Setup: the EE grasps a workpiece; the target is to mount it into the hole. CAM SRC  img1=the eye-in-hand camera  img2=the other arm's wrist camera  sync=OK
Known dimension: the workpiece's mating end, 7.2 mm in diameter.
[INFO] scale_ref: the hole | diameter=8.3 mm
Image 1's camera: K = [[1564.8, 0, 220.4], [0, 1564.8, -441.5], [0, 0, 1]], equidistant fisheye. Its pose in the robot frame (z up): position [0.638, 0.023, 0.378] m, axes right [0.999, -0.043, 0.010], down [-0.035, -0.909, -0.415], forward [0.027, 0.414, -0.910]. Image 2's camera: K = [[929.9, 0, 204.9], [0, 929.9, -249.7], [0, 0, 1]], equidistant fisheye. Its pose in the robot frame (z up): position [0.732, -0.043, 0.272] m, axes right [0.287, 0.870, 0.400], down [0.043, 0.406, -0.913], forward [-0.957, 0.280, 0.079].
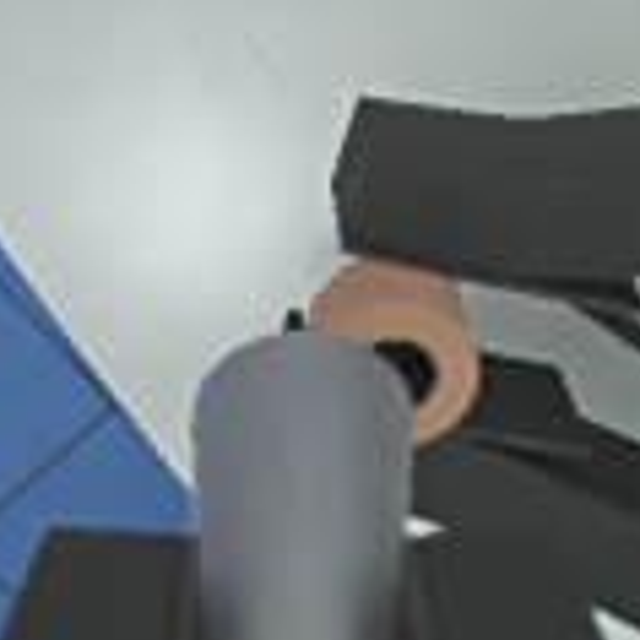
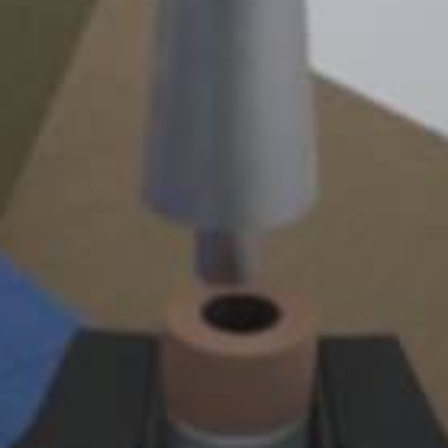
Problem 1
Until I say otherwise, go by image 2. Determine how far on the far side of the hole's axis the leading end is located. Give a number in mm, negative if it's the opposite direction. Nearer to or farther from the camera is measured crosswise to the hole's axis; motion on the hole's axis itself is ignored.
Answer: 8
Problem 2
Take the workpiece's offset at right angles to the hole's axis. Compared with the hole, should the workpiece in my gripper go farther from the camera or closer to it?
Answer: It should go closer to the camera.
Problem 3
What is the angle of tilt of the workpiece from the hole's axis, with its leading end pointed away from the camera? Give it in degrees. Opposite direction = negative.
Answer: -1
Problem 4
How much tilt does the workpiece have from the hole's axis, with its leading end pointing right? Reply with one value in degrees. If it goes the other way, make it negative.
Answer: 1
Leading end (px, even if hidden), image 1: x=303, y=372
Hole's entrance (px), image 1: x=393, y=377
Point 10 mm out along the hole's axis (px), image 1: x=401, y=427
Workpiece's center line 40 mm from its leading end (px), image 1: x=297, y=619
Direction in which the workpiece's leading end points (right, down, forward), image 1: [0.06, 0.03, 1.00]
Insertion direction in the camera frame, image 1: [0.03, 0.04, 1.00]
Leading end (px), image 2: x=225, y=272
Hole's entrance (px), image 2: x=240, y=313
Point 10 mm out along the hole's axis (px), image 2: x=244, y=233
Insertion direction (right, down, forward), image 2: [-0.03, 1.00, -0.02]
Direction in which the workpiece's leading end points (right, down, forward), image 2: [-0.01, 1.00, -0.05]
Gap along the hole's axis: 0 mm
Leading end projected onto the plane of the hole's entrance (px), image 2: x=225, y=274
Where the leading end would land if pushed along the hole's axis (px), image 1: x=303, y=371
